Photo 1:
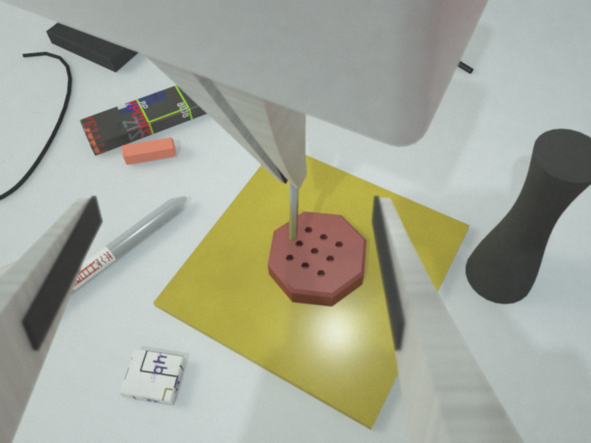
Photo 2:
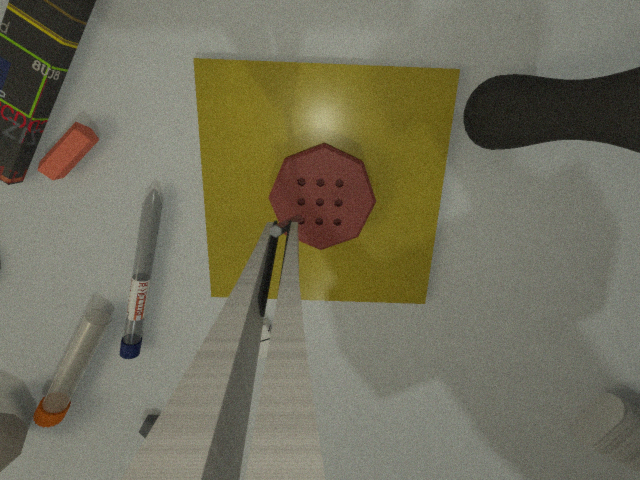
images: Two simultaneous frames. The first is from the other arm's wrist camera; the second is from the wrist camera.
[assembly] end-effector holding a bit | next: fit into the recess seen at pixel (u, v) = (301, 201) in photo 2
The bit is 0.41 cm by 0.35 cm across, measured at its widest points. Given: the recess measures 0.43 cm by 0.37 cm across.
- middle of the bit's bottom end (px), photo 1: [293, 238]
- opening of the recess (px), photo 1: [299, 243]
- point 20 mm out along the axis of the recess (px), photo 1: [298, 222]
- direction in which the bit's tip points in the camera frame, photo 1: [-0.02, 0.71, 0.70]
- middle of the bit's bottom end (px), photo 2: [299, 218]
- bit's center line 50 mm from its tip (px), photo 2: [277, 230]
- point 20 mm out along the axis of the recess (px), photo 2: [298, 212]
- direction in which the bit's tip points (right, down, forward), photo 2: [0.06, -0.12, 0.99]
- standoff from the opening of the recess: 12 mm
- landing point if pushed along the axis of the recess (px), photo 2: [300, 211]
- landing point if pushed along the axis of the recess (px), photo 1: [294, 250]
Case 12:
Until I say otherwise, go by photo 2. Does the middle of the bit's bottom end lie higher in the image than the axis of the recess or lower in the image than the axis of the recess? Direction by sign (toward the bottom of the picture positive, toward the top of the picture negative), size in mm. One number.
5
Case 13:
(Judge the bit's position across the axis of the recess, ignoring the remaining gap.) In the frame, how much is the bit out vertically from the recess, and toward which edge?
5 mm, toward the bottom edge
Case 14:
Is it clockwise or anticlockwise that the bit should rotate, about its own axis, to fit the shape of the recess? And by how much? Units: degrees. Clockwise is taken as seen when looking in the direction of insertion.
Hard to tell from this view: somewhere between 23 deg clockwise and 6 deg anticlockwise. A closer look or another angle would help.
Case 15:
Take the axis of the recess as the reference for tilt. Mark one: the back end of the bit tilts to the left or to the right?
left
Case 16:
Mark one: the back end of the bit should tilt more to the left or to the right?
right
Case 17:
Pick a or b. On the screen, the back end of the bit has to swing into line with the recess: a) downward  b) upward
a
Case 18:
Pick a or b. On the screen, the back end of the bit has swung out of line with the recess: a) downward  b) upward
b
